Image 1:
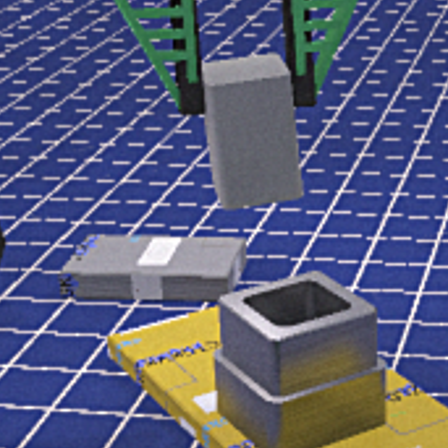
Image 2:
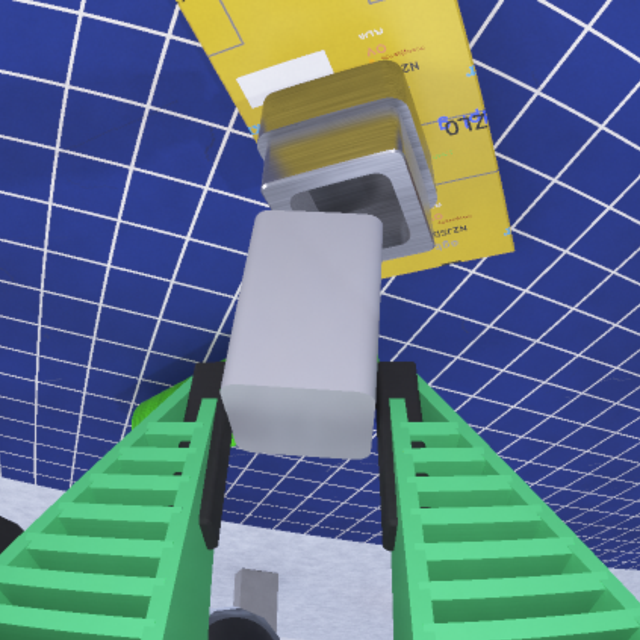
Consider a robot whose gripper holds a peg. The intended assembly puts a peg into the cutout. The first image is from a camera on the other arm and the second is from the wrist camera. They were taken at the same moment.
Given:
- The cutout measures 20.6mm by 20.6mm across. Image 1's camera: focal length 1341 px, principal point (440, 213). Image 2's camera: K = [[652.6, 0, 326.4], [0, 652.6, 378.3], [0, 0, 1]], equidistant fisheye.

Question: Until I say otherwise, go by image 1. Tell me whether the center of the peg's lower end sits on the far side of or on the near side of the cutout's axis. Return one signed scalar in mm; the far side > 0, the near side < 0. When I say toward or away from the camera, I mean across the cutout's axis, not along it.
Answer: 13.9
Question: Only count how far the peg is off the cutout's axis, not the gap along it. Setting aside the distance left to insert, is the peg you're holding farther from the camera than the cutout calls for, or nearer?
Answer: Farther
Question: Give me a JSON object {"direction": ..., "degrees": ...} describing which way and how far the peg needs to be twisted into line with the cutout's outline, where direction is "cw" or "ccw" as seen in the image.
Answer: {"direction": "ccw", "degrees": 19.1}
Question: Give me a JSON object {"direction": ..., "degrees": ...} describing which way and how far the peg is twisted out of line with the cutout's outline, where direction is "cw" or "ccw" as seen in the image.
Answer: {"direction": "cw", "degrees": 19.1}
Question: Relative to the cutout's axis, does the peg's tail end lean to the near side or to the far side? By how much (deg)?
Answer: near side, 1.2°
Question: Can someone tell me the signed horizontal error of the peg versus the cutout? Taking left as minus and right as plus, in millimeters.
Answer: -8.0 mm
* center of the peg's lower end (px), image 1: (257, 190)
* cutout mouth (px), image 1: (296, 303)
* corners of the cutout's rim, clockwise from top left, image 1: (237, 298), (312, 278), (356, 307), (280, 329)
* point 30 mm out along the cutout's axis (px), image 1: (291, 185)
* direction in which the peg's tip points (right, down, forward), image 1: [0.06, 0.92, 0.39]
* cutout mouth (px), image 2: (351, 219)
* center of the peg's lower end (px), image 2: (319, 255)
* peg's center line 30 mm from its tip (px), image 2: (300, 421)
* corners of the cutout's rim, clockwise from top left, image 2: (284, 196), (386, 169), (413, 242), (321, 263)
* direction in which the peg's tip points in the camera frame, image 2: [0.08, -0.85, 0.52]
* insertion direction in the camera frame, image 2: [0.01, -0.84, 0.54]
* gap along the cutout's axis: 24.2 mm
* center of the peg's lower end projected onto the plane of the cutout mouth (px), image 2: (322, 161)
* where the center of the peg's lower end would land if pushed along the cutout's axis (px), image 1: (262, 280)
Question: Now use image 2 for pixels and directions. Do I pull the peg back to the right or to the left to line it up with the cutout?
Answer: right
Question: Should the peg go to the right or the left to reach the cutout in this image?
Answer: The right
